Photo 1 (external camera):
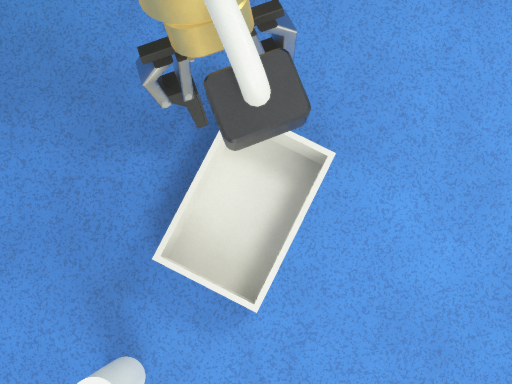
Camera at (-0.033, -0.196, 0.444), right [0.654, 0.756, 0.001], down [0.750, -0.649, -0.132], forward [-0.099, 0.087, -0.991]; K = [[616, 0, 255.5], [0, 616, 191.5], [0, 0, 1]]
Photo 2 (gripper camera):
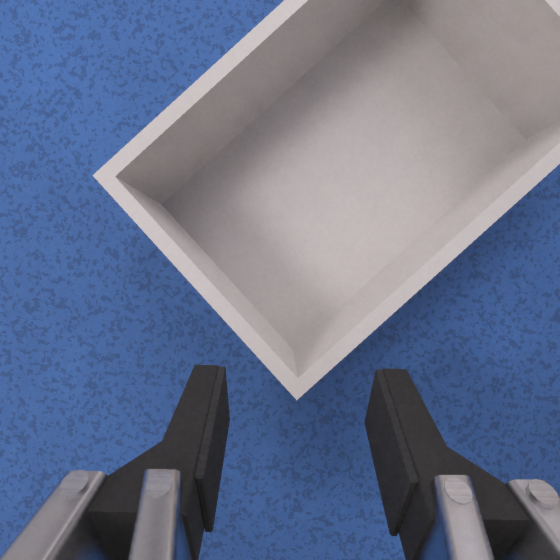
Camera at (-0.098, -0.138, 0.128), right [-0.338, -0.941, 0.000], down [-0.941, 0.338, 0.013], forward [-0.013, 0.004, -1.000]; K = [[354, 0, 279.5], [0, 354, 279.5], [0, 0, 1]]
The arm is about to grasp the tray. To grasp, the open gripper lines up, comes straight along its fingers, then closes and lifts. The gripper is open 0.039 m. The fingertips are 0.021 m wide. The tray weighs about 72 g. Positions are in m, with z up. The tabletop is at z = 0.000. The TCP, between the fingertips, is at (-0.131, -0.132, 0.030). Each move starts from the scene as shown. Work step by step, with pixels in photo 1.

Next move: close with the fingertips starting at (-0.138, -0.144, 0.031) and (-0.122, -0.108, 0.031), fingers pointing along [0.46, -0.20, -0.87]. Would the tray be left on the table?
Open fingertips: (212, 108) and (266, 92)
Their height above the table: 0.031 m
Way in: clear.
The fingers overlap it by 0.004 m from their tips.
They meet a corner or a slope.
That's too steep for friction to hold.
Answer: Yes

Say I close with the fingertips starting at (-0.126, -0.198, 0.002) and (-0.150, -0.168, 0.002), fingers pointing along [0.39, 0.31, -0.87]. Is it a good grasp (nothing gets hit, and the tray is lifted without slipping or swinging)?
Open fingertips: (168, 179) and (180, 127)
Their height above the table: 0.002 m
Way in: a finger hits the table at (168, 115).
Answer: No.

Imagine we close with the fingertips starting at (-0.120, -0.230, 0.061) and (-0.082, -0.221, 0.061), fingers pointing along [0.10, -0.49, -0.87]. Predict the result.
Open fingertips: (122, 203) and (171, 241)
Their height above the table: 0.061 m
Way in: clear.
Between the pads: nothing. They close 0.020 m short of it.
Answer: The fingers miss it, and close on air.

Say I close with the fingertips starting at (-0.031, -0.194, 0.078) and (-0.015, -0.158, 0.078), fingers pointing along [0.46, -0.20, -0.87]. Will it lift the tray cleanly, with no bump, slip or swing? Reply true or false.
Open fingertips: (259, 274) and (322, 255)
Their height above the table: 0.078 m
Way in: clear.
Between the pads: nothing. They close 0.040 m short of it.
Answer: false
